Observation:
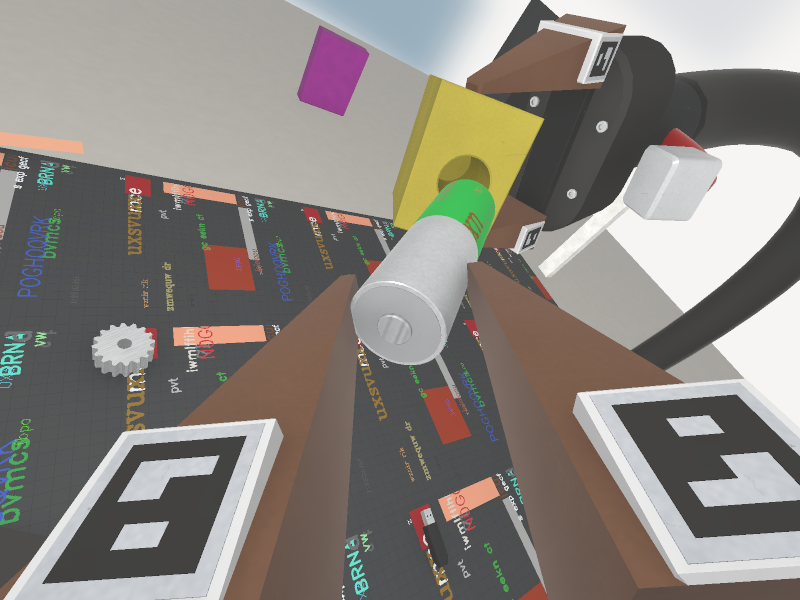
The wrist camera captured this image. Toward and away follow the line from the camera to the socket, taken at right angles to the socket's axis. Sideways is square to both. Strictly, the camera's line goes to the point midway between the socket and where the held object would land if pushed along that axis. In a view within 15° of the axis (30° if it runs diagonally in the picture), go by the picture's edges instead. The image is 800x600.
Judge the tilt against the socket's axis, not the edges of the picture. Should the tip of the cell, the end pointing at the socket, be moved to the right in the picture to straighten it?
No
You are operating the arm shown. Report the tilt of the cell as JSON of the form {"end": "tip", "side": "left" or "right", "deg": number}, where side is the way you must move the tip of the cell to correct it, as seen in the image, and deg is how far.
{"end": "tip", "side": "left", "deg": 18}
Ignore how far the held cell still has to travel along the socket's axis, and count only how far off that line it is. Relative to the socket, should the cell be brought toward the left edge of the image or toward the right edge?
It should be brought toward the right edge.
